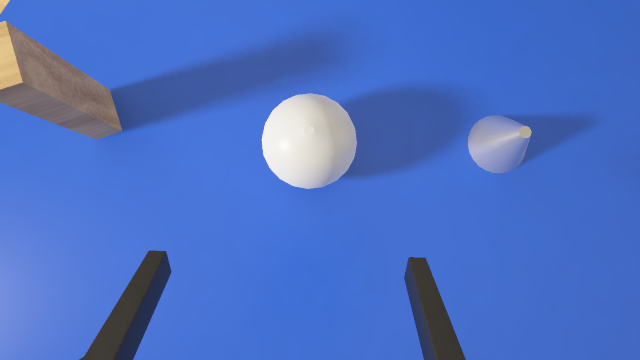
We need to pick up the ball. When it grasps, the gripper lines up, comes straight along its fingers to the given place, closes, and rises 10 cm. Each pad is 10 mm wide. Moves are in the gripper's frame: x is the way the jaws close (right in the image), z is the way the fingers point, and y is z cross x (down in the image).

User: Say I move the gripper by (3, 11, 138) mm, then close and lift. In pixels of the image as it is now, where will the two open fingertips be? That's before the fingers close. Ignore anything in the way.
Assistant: (246, 122) and (368, 126)

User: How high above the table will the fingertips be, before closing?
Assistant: 40 mm

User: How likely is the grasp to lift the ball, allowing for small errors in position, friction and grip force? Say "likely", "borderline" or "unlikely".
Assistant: likely
